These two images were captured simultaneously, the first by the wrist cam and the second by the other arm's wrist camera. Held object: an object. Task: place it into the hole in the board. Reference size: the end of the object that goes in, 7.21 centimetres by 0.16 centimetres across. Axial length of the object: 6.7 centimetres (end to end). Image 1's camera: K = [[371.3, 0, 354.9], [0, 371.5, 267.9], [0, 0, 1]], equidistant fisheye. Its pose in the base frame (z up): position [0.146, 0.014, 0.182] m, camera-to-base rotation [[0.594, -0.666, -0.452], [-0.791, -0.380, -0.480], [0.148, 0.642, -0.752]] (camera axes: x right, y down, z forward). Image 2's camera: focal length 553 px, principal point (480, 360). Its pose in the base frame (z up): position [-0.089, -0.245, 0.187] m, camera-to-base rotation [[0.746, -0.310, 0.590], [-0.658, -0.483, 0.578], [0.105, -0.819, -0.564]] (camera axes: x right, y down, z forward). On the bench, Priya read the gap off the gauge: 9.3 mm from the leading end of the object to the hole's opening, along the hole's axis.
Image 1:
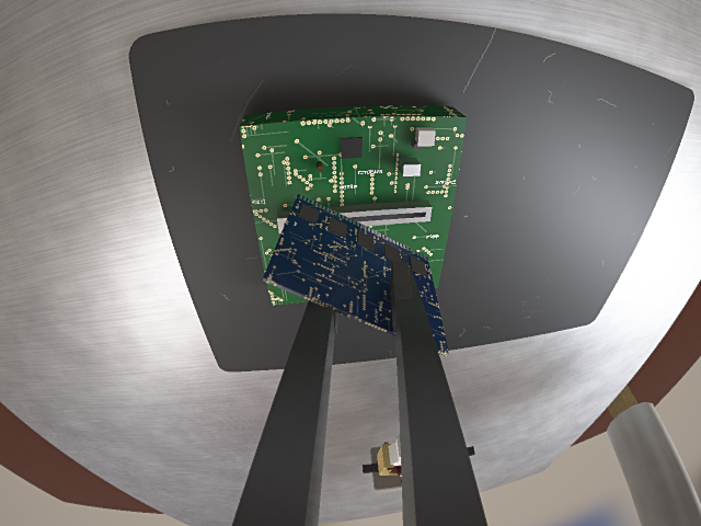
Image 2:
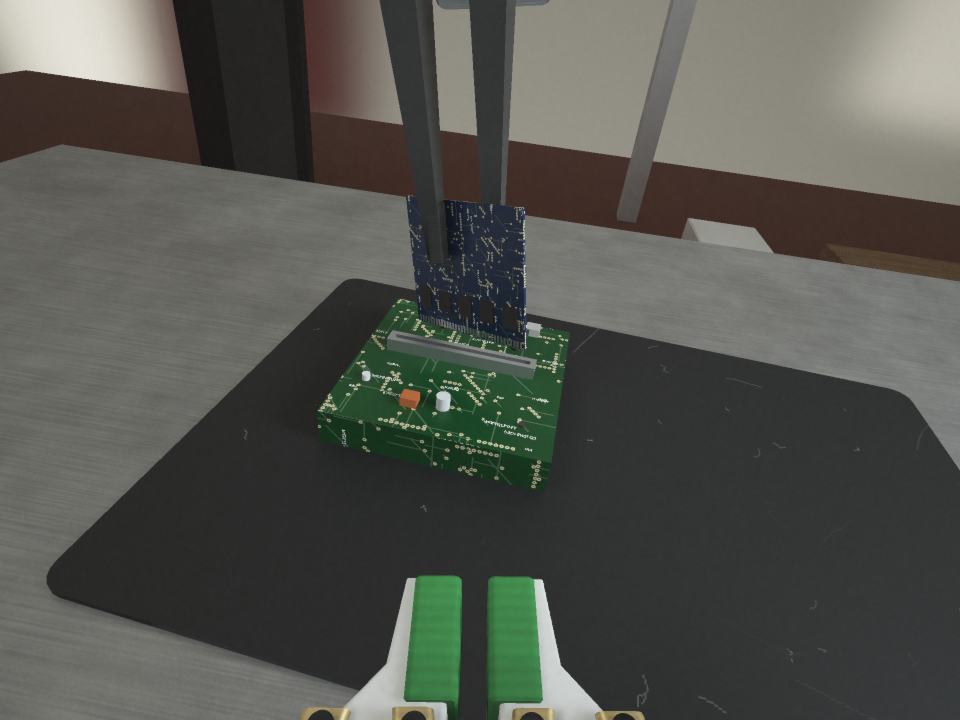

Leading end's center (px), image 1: (364, 227)
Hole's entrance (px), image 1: (356, 219)
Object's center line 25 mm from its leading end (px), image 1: (364, 254)
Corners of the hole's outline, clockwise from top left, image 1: (283, 223), (425, 212), (425, 217), (284, 228)
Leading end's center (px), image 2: (468, 333)
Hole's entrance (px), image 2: (461, 349)
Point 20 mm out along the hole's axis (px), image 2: (465, 316)
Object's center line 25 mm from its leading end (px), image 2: (466, 288)
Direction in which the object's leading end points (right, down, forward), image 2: [0.05, 0.90, 0.44]
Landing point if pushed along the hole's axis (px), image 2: (467, 348)
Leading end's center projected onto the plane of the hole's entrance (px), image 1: (361, 216)
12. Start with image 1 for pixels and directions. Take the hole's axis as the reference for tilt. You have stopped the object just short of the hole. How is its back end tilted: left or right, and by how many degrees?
Left, 8°
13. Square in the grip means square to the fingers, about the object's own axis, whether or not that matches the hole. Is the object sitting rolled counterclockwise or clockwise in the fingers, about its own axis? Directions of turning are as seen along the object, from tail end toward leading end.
Clockwise
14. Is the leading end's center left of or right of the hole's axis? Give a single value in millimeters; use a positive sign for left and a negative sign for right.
-2.9
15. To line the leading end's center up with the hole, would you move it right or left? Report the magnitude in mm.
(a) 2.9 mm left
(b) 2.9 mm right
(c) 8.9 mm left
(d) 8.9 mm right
a
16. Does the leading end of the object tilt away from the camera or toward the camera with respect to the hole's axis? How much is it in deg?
9° away
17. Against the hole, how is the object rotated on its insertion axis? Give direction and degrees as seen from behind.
Clockwise 28°
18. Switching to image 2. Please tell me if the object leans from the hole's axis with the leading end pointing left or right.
Right
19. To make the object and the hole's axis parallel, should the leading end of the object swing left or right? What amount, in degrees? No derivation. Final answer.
9° left
